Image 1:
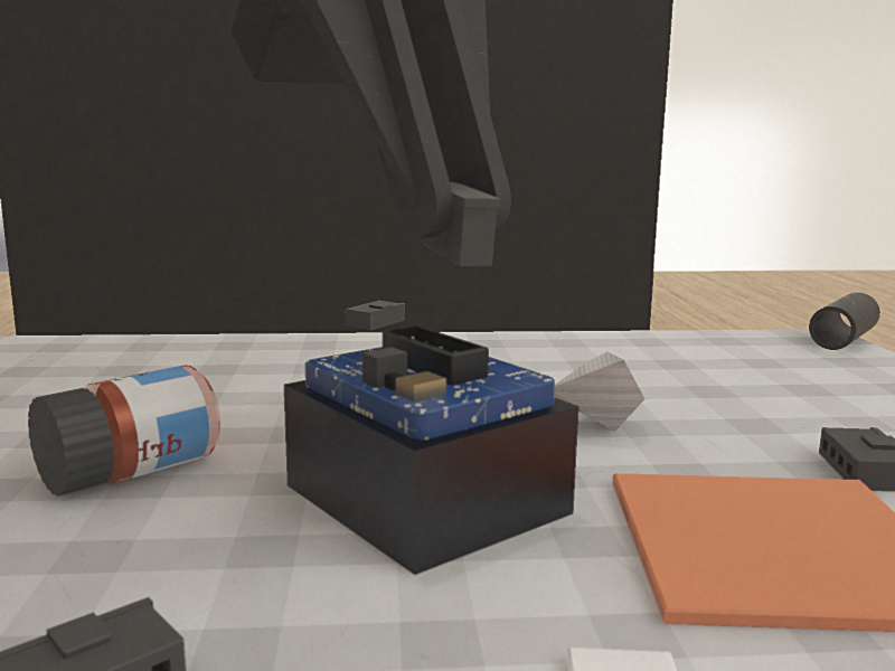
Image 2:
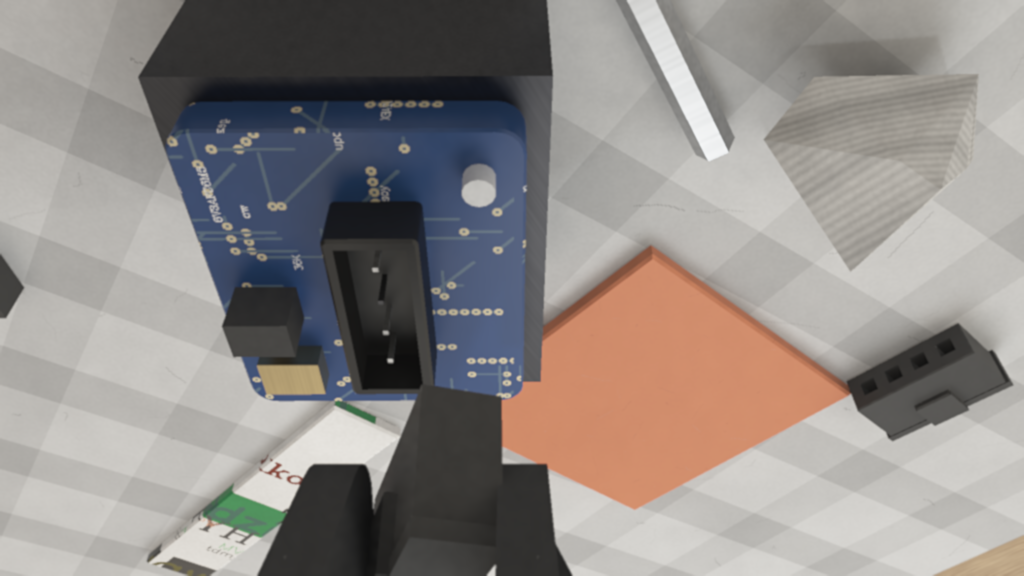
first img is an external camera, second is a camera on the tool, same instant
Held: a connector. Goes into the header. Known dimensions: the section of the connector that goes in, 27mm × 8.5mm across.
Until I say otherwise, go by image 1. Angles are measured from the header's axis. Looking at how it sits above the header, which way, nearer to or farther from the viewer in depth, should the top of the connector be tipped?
Away from the viewer
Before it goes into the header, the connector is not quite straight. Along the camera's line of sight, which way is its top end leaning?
Toward the camera
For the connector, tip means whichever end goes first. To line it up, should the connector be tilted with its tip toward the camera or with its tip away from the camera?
Tilt it 4° with its tip toward the camera.
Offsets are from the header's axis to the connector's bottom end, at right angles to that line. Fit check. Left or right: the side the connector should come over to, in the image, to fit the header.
Left
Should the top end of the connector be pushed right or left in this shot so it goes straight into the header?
Left.
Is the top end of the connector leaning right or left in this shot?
Right.
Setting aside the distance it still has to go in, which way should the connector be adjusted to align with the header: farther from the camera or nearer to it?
Nearer
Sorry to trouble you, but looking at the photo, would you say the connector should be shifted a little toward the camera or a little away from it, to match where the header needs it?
toward
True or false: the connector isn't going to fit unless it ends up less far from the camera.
True
